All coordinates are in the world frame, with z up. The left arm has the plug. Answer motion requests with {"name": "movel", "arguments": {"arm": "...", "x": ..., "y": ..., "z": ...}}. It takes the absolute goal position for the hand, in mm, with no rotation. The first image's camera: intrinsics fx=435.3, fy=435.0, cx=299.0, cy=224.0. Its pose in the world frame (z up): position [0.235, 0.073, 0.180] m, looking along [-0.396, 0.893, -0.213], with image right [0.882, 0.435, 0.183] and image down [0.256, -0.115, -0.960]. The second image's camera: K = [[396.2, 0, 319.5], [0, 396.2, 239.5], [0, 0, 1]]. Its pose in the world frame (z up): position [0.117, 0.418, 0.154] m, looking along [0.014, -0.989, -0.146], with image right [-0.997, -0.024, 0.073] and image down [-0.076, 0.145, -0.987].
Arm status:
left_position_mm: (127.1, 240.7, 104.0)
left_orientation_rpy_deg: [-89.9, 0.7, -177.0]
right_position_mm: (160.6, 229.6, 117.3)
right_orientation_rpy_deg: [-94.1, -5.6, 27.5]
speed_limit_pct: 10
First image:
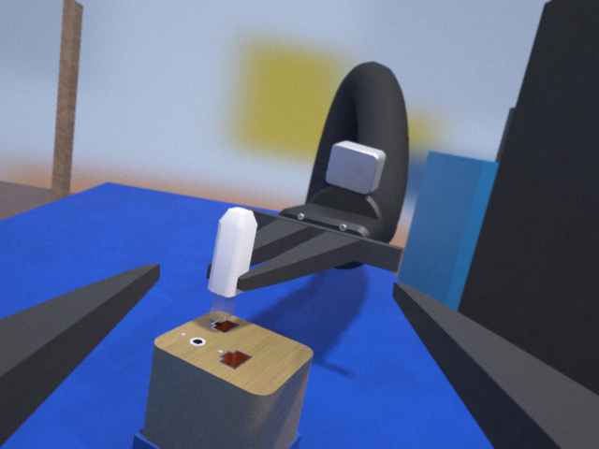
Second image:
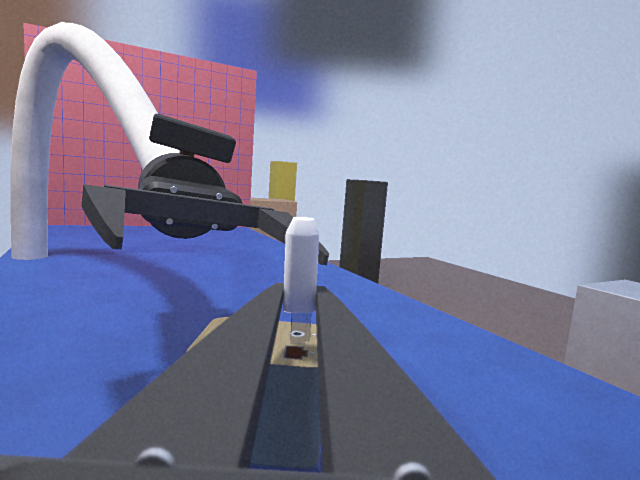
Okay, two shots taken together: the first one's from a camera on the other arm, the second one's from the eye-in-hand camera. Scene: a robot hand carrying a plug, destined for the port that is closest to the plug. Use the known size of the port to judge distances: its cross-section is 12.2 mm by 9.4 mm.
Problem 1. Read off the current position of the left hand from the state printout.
(127.1, 240.7, 104.0)
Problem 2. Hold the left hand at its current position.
{"name": "movel", "arguments": {"arm": "left", "x": 127.1, "y": 240.7, "z": 104.0}}
